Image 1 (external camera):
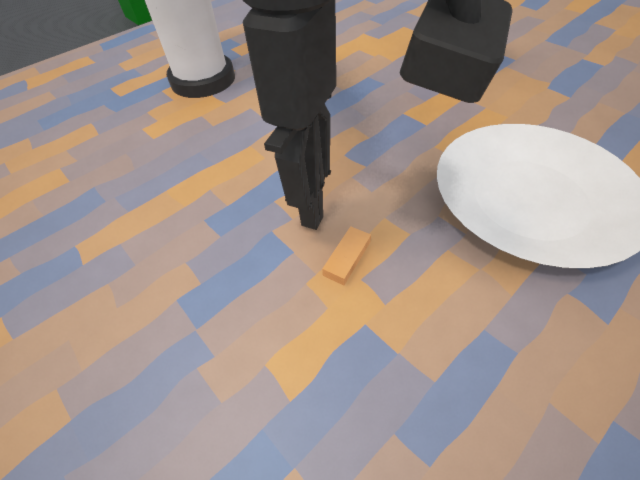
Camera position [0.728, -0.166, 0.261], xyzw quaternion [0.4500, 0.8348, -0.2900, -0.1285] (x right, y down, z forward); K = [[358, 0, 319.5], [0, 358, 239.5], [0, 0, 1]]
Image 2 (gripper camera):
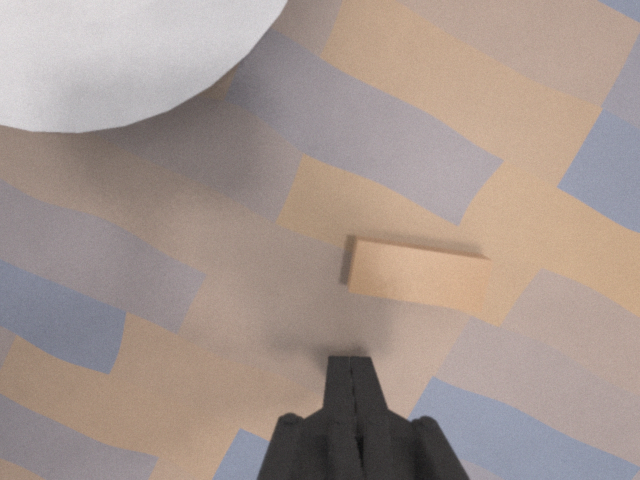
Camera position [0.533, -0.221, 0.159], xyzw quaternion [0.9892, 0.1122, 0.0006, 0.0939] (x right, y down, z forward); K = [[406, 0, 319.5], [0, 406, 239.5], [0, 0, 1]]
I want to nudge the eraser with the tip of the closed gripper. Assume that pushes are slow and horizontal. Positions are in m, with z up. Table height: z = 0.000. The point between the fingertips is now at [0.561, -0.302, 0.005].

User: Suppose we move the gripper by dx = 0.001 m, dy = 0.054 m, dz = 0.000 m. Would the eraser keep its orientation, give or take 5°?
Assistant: No
